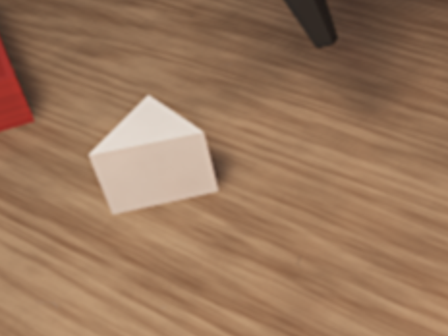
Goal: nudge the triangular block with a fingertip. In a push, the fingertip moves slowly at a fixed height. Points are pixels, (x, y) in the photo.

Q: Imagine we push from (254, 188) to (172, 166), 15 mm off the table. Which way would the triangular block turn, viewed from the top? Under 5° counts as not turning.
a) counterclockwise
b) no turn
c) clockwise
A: a
